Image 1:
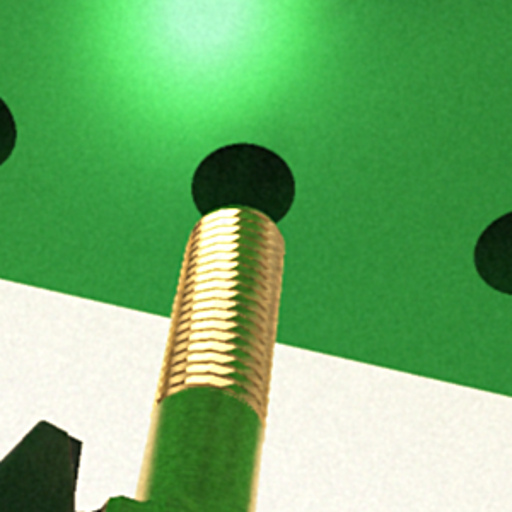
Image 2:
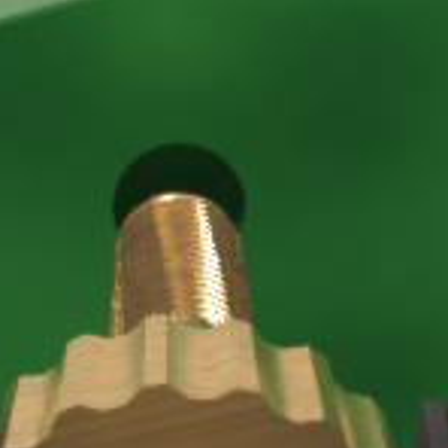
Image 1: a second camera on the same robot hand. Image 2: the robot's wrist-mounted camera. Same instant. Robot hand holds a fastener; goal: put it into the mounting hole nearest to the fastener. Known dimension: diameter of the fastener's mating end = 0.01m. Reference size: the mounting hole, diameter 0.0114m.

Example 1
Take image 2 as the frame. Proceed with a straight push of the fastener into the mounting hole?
Yes. It's lined up and straight, so slide it straight in.
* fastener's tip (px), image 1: [236, 244]
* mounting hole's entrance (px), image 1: [242, 189]
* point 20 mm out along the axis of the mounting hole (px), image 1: [227, 290]
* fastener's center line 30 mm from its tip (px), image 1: [206, 433]
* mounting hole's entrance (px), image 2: [178, 207]
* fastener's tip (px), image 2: [178, 251]
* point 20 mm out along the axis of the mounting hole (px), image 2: [180, 281]
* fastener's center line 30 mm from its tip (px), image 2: [181, 390]
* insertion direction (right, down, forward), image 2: [0.12, -0.29, 0.95]
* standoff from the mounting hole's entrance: 11.7 mm
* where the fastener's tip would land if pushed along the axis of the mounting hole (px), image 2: [177, 210]
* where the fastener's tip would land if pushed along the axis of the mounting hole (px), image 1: [244, 188]
